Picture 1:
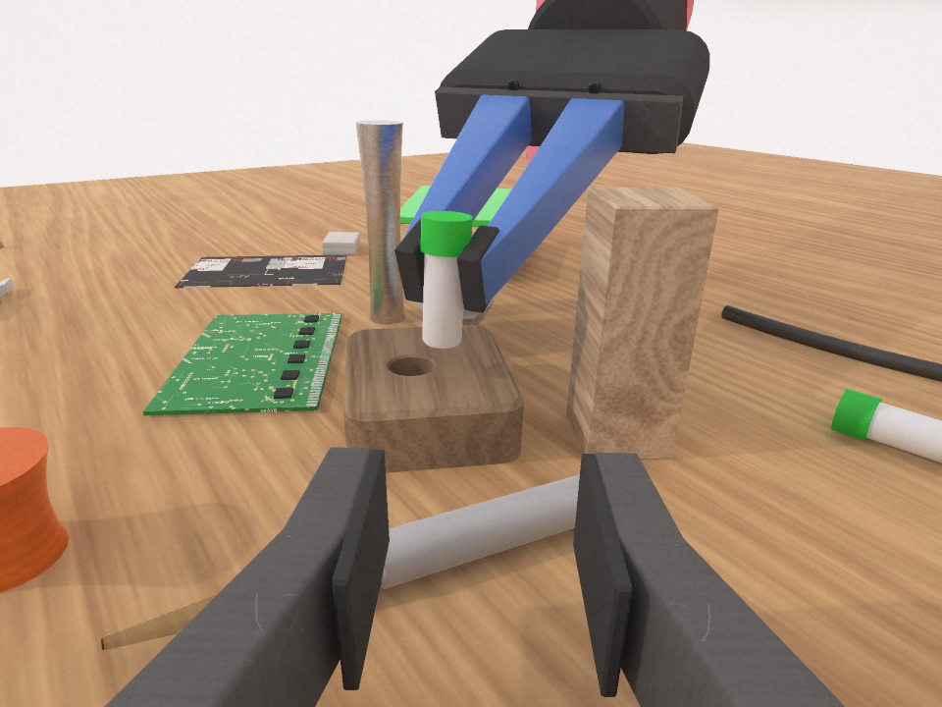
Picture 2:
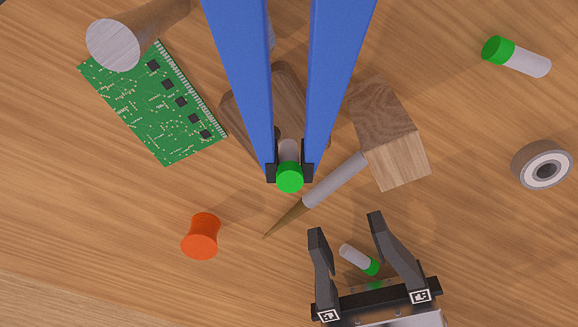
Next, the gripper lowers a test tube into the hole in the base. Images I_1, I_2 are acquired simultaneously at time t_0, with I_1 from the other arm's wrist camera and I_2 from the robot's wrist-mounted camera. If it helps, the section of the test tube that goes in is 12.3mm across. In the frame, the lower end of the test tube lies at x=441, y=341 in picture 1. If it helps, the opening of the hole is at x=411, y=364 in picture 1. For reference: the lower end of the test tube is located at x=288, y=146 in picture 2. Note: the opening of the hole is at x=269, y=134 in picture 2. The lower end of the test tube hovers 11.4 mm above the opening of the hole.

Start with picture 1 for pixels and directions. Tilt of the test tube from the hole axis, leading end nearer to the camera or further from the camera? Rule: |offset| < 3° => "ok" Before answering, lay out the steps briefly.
If it were straight, the test tube would be seen about 66° from end-on
It's seen about 67° from end-on
Its back end leans 67 - 66 = 1° further from the camera, so its leading end points nearer to the camera
=> ok
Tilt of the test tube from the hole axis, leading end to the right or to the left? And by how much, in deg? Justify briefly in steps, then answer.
Leading end at x=441, y=341
30 mm back along its center line: x=445, y=247
If it were straight, that would be at x=441, y=247
The difference has a component of 4.1 px to the right
At about 3.42 px/mm, that's 4.1 / 3.42 = 1.2 mm
Its back end leans asin(1.2 / 30) = 2° that way, so its leading end points to the left
=> left, 2°
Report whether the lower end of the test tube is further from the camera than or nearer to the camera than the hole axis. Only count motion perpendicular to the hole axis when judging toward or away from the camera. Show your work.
Picture 1: leading end at x=441, y=341, hole at x=411, y=364
Picture 2: leading end at x=288, y=146, hole at x=269, y=134
Let g be the gap along the axis, d the offset away from picture 1's camera, and s the offset to the right in picture 1
s ≈ 9.8 mm
In picture 1 it looks 7.0 mm out along the axis: 0.9 g + 0.44 d - 0.01 s = 7.0
In picture 2 it looks 6.2 mm out along the axis: 0.49 g - 0.73 d - 0.47 s = 6.2
Solving: g = 11.4 mm, d = -7.2 mm
=> nearer
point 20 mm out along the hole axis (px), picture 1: x=410, y=307
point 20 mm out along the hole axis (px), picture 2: x=268, y=151
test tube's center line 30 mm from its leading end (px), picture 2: x=289, y=172
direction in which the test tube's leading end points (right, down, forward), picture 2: [-0.03, -0.53, 0.85]
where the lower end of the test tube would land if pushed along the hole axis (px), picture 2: x=288, y=137
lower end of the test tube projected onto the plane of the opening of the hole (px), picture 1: x=441, y=374
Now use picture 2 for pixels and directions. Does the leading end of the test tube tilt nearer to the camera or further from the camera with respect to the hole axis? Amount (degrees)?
further, 2°
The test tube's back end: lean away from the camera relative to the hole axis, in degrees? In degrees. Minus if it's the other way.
-2
